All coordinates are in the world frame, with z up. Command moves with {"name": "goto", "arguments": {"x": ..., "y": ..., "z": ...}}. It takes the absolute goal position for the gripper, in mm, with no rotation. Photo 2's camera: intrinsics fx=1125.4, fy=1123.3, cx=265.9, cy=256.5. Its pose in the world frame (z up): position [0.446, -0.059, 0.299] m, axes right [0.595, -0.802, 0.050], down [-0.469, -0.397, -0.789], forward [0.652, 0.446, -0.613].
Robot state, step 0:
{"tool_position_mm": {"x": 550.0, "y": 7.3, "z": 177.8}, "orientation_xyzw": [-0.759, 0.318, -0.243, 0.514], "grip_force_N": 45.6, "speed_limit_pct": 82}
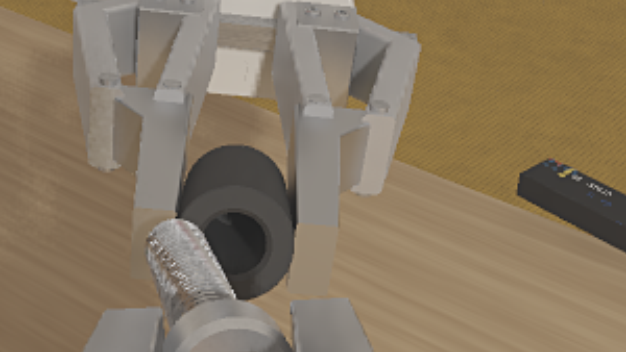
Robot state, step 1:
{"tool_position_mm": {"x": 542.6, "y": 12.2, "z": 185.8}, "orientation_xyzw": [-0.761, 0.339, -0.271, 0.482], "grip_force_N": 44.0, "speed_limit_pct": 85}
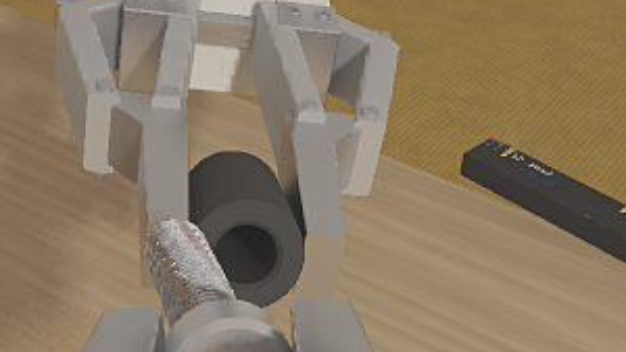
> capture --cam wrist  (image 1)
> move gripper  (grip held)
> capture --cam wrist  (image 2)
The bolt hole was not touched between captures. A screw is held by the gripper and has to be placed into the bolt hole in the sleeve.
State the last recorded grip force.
44.0 N

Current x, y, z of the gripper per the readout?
{"x": 542.6, "y": 12.2, "z": 185.8}

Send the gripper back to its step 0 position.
{"name": "goto", "arguments": {"x": 550.0, "y": 7.3, "z": 177.8}}
